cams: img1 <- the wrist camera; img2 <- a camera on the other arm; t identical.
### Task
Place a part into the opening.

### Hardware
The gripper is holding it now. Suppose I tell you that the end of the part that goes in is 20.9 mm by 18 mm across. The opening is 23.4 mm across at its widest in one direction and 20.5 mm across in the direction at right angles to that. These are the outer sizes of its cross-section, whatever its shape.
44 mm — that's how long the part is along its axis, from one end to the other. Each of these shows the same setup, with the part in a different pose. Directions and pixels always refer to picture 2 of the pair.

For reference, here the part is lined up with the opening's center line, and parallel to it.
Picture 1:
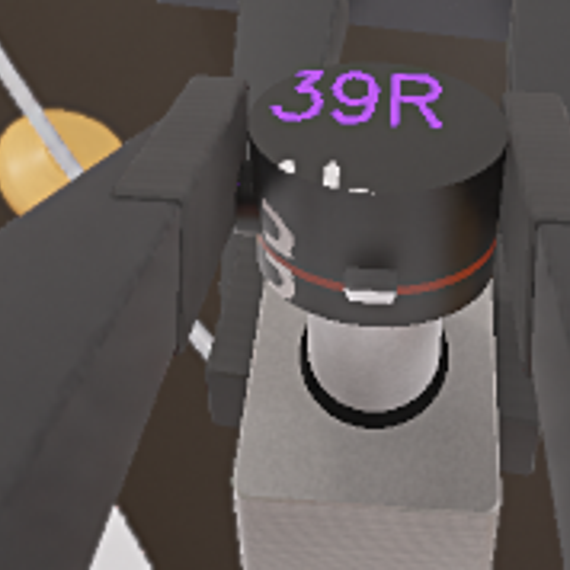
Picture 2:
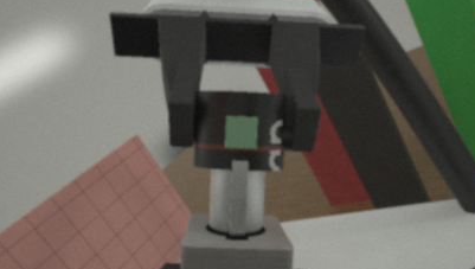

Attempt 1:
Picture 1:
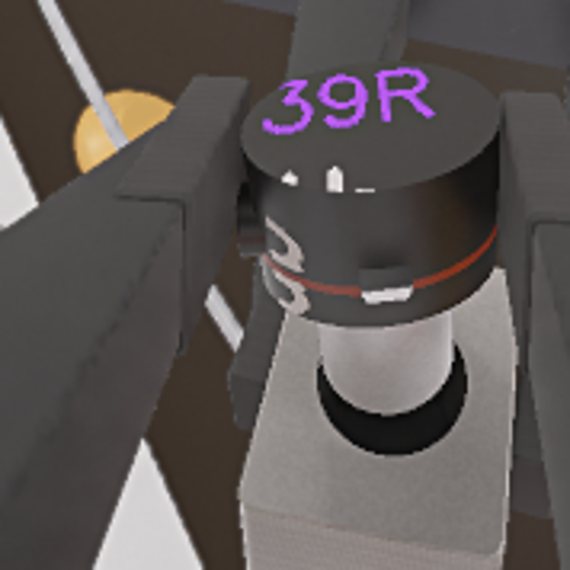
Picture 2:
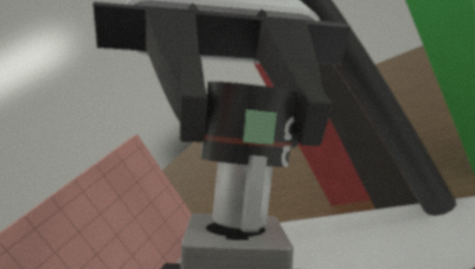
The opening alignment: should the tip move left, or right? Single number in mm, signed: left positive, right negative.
1.1
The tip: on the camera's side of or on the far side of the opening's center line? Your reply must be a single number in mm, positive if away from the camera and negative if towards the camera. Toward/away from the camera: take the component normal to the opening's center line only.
-1.7
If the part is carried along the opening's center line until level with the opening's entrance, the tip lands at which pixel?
(238, 229)
